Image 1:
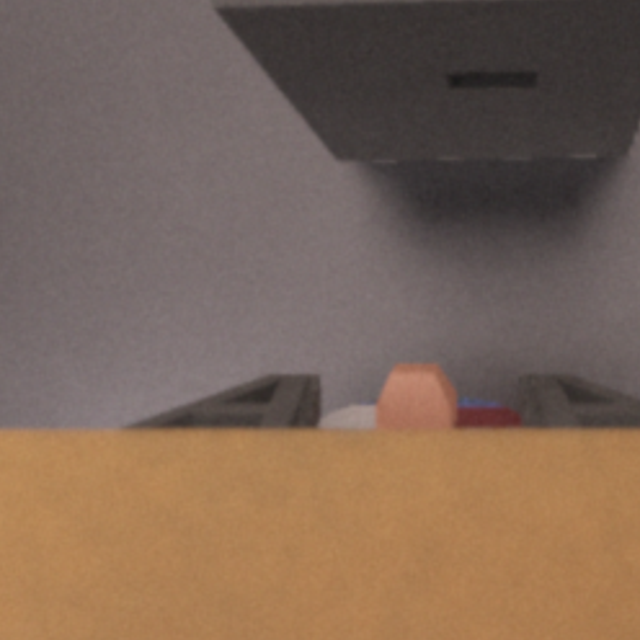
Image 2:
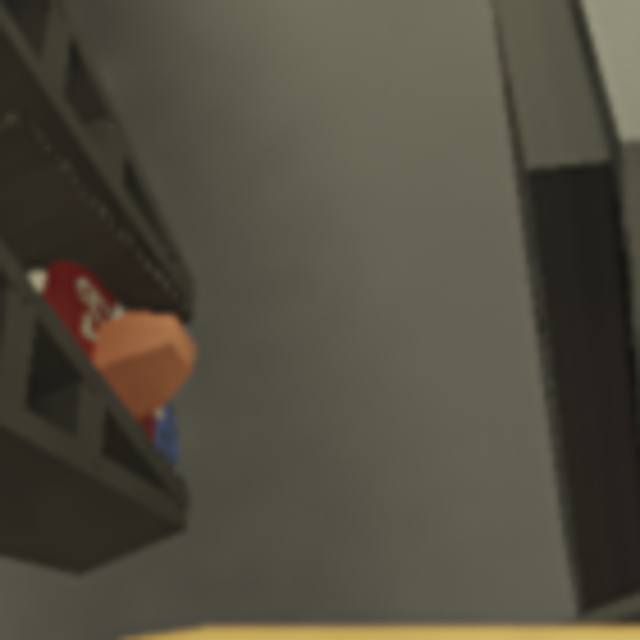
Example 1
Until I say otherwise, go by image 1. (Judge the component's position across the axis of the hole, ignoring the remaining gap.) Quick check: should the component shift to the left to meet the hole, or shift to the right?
It should shift to the right.
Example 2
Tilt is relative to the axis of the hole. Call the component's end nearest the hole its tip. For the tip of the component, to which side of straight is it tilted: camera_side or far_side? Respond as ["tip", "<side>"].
["tip", "camera_side"]
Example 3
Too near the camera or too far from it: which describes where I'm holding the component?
Too far from it.
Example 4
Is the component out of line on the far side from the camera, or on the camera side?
On the far side from the camera, 1.6 mm.
